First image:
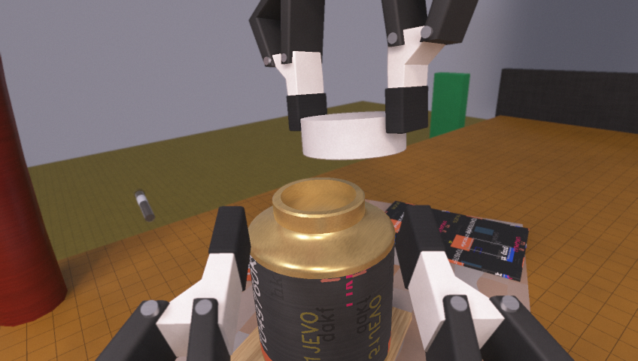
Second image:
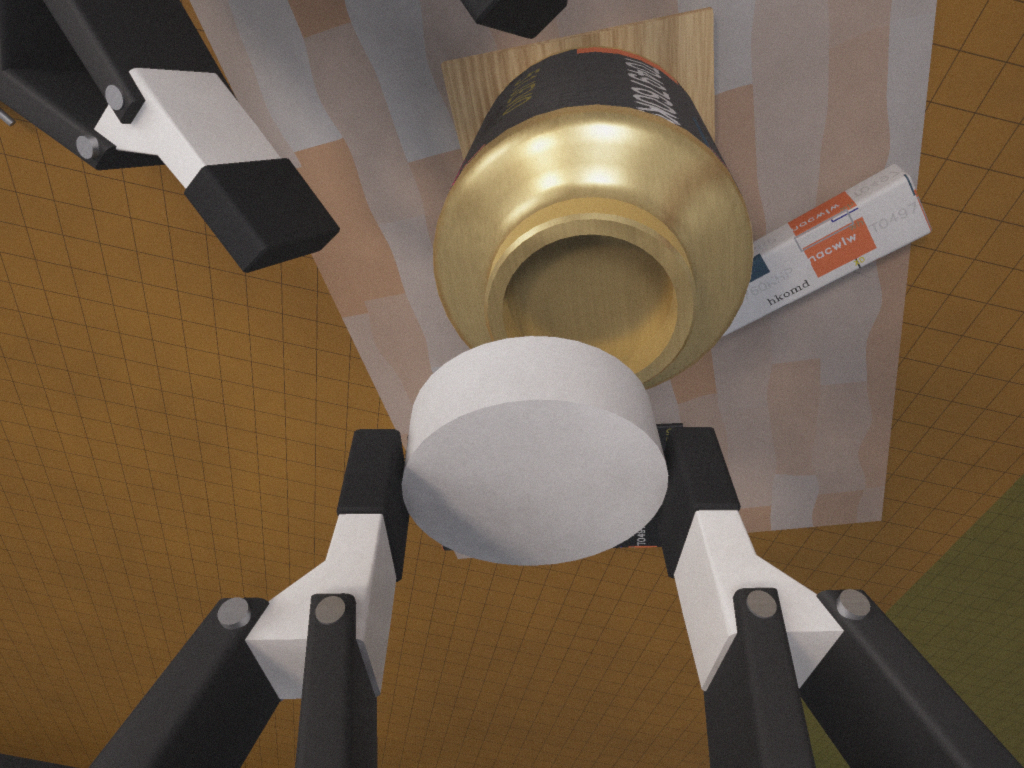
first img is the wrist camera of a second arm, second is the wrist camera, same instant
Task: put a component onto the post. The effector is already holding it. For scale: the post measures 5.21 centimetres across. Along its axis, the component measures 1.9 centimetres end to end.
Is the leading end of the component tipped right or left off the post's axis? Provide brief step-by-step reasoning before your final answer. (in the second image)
Leading end at (531, 429)
10 mm back along its center line: (533, 462)
If it were straight, that would be at (528, 458)
The difference has a component of 5.2 px right
At about 4.51 px/mm, that's 5.2 / 4.51 = 1.2 mm
Its back end leans asin(1.2 / 10) = 7° that way, so its leading end points left
Answer: Left

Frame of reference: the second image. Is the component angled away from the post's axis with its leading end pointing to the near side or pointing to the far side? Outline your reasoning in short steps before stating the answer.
If it were straight, the component would be seen about 41° from end-on
It's seen about 47° from end-on
Its back end leans 47 - 41 = 6° to the far side, so its leading end points to the near side
Answer: Near side

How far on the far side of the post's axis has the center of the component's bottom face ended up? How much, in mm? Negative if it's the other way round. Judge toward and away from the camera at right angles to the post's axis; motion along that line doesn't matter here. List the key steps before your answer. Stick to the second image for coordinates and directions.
The second image: leading end at (531, 429), post at (588, 315)
The first image: leading end at (353, 150), post at (318, 193)
Let g be the gap along the axis, d the offset away from the second image's camera, and s the offset to the right in the second image
s ≈ -12.0 mm
In the second image it looks 26.2 mm out along the axis: 0.51 g + 0.86 d + 0.06 s = 26.2
In the first image it looks 23.2 mm out along the axis: 0.91 g + 0.31 d + 0.28 s = 23.2
Solving: g = 23.2 mm, d = 17.5 mm
Answer: 17.5
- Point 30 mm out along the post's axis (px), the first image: (315, 142)
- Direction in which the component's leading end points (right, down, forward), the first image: [0.07, 0.97, 0.23]
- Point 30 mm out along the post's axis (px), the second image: (588, 390)
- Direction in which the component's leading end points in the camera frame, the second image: [-0.02, -0.67, 0.74]
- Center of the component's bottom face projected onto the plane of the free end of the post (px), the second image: (537, 371)
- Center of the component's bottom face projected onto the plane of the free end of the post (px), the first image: (354, 188)

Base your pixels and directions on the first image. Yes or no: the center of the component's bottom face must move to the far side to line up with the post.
No
